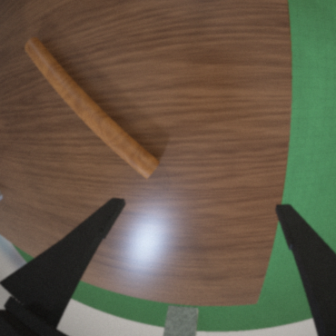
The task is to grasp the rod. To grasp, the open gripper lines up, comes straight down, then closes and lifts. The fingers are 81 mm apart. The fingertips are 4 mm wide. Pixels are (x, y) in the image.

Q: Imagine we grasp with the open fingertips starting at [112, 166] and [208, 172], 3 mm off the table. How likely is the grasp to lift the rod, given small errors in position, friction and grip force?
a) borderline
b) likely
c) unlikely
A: c
